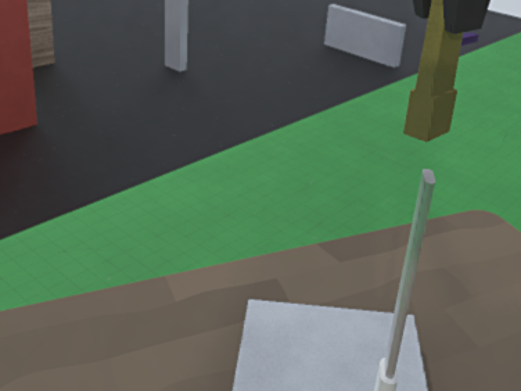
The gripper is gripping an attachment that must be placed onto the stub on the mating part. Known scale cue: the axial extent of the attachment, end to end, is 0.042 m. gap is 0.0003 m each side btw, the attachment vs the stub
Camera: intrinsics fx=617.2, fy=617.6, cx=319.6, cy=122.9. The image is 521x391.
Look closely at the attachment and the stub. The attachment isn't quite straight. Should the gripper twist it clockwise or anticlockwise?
anticlockwise
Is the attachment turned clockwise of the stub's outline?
Yes.
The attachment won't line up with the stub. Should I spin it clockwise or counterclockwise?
Spin it 36° counterclockwise.
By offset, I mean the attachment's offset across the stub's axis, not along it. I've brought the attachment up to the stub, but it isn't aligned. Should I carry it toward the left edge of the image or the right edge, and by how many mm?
The right edge, 2 mm
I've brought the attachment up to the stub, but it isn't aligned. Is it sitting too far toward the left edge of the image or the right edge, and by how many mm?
The left edge, 2 mm
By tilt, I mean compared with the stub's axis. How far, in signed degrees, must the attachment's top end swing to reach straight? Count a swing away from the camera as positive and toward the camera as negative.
-3°
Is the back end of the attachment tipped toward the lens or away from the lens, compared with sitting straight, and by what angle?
Away from the lens, 3°
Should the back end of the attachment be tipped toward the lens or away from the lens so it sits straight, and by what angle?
Toward the lens, 3°
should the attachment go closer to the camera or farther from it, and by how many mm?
closer to the camera, 8 mm
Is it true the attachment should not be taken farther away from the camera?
Yes
